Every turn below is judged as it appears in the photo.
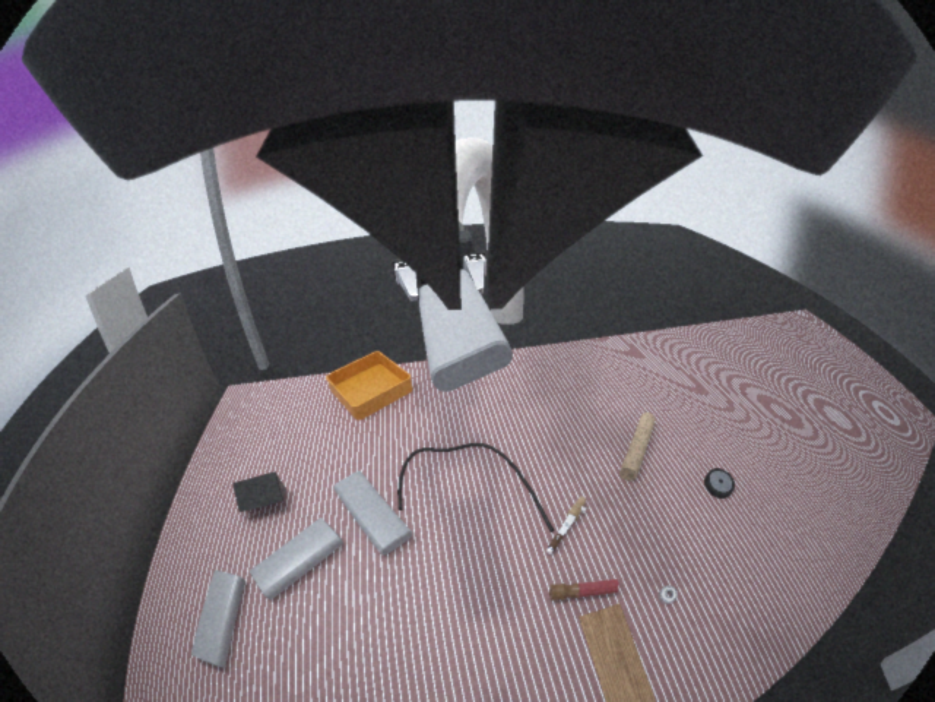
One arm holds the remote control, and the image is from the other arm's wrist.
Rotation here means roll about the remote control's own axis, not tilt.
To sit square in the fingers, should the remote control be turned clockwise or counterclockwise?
Clockwise

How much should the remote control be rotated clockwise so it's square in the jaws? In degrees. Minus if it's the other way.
20
